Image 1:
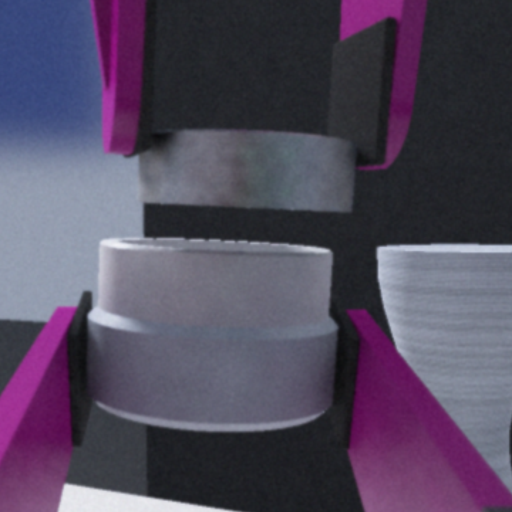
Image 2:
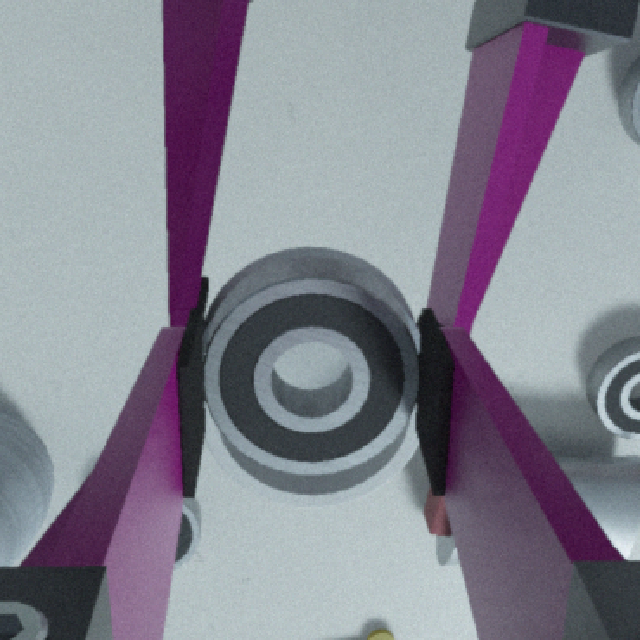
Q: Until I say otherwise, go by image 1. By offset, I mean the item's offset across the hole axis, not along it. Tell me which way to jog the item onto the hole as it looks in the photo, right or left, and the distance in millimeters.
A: Left, 4 millimeters
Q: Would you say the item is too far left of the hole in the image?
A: No
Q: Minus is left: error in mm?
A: 4 mm
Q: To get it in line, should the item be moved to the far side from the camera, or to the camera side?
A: To the far side from the camera, 11 mm.
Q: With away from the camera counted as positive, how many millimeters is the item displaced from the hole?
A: -11 mm
